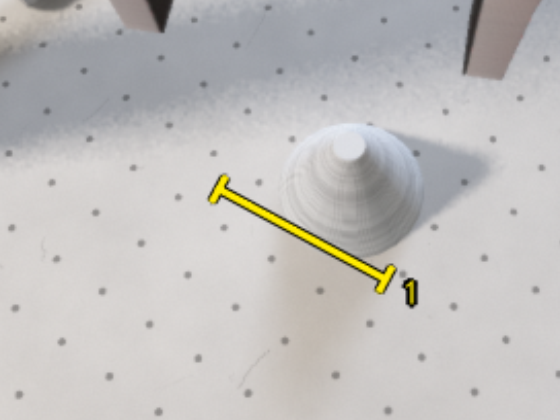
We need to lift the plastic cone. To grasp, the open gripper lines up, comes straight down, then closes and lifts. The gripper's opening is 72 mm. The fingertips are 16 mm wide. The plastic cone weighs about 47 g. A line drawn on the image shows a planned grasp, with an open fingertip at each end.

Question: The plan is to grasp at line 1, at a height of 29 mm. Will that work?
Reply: No
